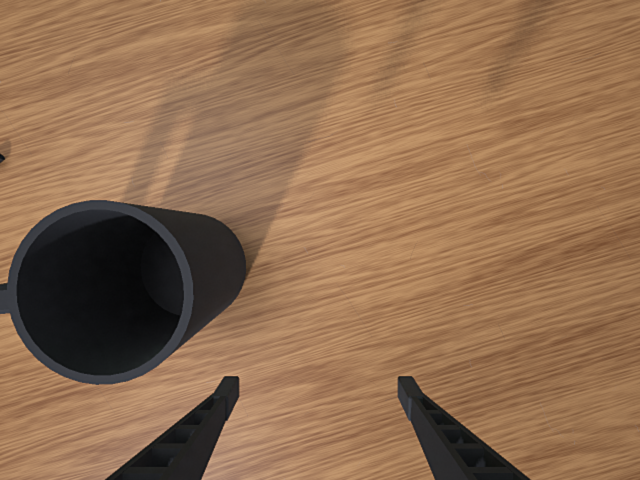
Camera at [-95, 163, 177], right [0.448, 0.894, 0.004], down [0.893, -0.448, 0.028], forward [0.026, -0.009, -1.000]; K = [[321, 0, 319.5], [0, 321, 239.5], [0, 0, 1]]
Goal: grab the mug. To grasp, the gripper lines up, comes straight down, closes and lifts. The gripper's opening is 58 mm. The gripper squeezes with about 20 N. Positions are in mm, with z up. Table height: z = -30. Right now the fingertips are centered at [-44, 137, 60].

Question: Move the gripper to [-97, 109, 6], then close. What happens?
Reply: It's held firmly, and lifts cleanly.

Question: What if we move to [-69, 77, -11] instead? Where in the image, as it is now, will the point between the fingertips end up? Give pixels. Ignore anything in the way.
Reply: [208, 336]

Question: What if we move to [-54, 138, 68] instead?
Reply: [307, 371]

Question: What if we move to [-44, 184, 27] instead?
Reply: [408, 308]

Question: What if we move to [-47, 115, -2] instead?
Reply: [280, 345]
